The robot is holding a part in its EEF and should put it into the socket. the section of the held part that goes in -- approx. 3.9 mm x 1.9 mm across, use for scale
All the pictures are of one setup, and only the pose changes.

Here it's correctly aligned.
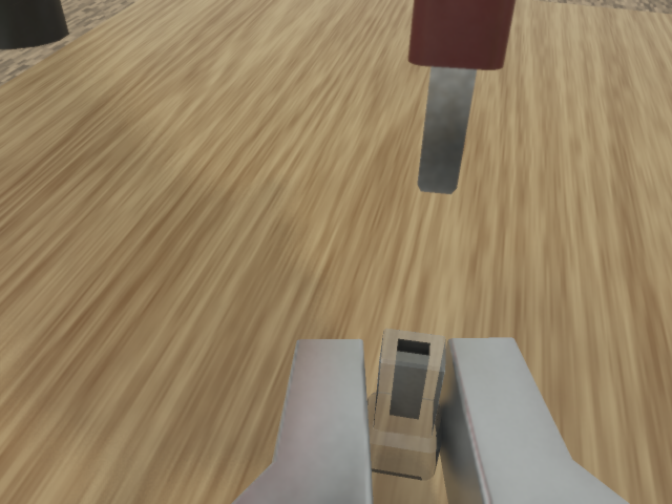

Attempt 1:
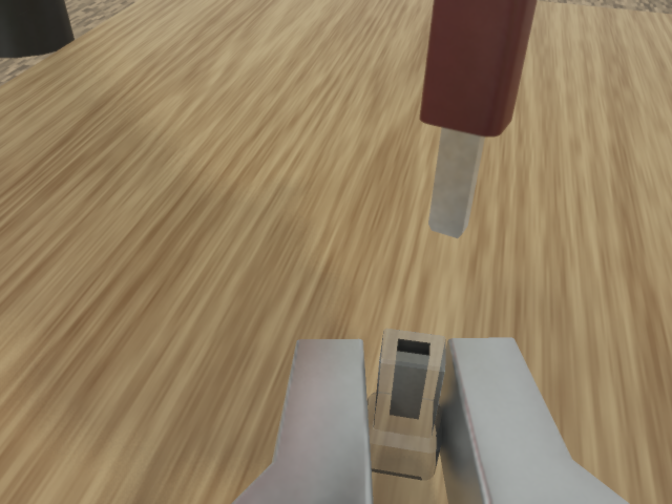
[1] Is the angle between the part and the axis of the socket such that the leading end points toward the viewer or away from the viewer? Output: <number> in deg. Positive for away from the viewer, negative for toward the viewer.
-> 0

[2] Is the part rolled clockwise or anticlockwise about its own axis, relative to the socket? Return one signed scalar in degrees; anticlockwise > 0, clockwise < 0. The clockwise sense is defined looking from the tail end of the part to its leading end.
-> -20
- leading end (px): (446,231)

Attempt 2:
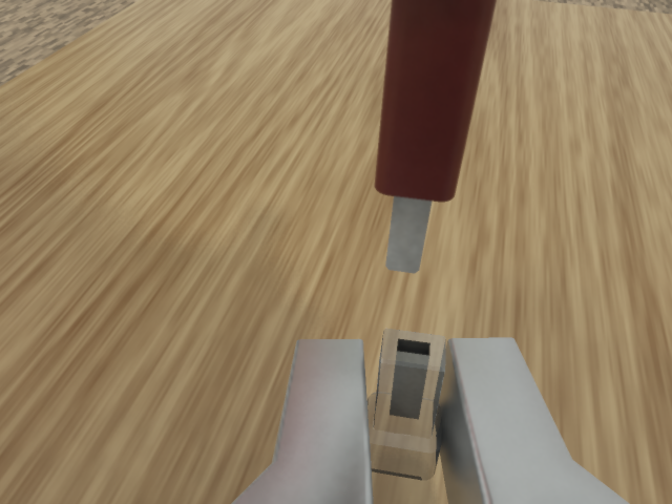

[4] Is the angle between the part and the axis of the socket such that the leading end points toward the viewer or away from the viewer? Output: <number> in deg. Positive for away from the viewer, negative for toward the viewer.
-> 9

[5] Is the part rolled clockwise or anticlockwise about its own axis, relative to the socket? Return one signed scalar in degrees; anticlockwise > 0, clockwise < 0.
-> 0
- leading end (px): (402,267)

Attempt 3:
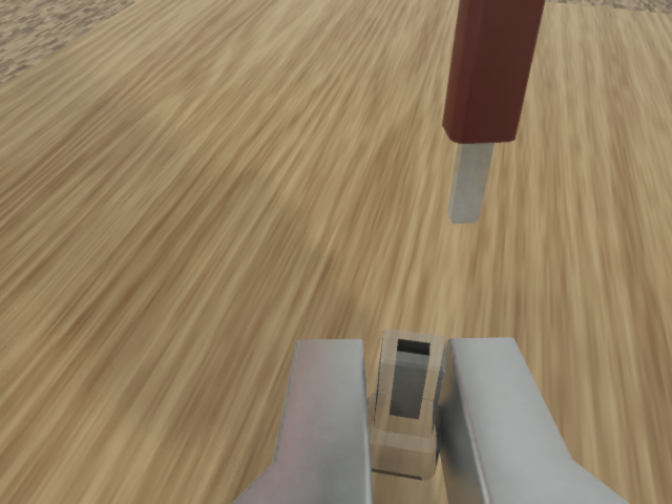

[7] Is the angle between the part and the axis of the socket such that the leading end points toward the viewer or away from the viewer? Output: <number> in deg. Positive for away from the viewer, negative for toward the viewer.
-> 2

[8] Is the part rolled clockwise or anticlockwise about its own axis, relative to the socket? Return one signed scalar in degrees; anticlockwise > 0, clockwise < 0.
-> 15
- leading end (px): (462,220)

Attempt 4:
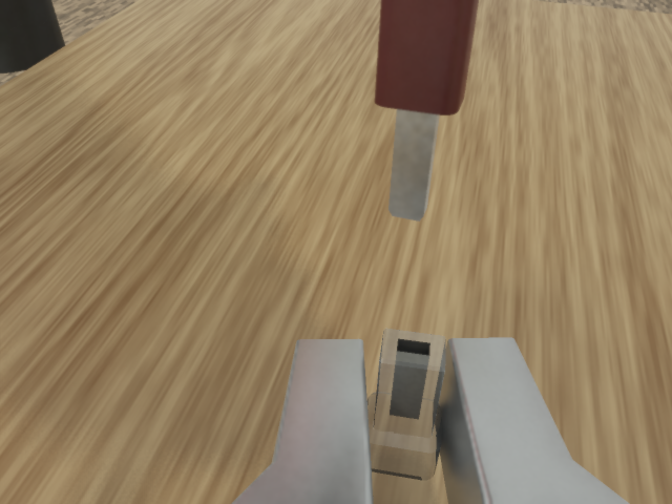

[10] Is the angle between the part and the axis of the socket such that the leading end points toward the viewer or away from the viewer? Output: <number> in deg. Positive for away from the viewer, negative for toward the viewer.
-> 0

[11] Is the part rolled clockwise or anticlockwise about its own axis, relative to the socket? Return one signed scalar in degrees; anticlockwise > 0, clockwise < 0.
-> -9
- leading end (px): (407,215)

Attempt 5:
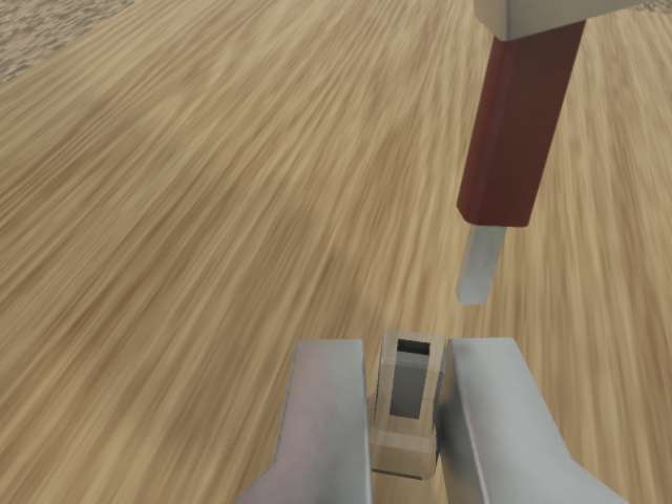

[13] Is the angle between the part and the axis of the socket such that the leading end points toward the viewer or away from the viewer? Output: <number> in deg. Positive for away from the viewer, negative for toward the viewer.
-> -7

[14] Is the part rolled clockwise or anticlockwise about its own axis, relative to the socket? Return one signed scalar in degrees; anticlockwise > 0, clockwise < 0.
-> 13
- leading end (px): (469,301)

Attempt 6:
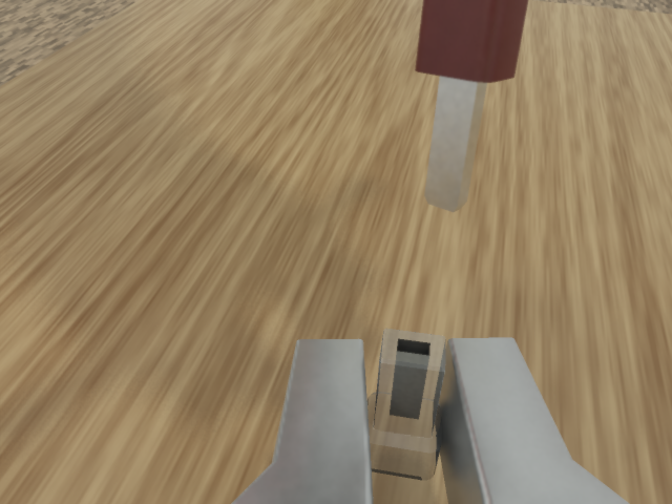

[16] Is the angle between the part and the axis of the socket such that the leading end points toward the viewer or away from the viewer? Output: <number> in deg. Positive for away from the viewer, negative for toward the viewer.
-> -9

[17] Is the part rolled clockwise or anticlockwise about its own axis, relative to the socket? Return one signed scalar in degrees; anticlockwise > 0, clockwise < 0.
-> -32
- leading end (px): (444,206)

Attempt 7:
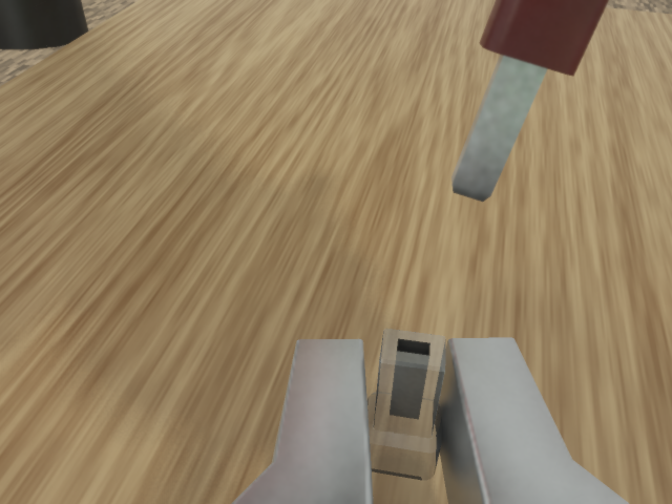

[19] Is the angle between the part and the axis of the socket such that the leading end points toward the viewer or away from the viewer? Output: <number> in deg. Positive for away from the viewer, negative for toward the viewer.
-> -10

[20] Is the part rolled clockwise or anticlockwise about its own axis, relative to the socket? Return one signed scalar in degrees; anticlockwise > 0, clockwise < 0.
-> 0
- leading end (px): (467,194)
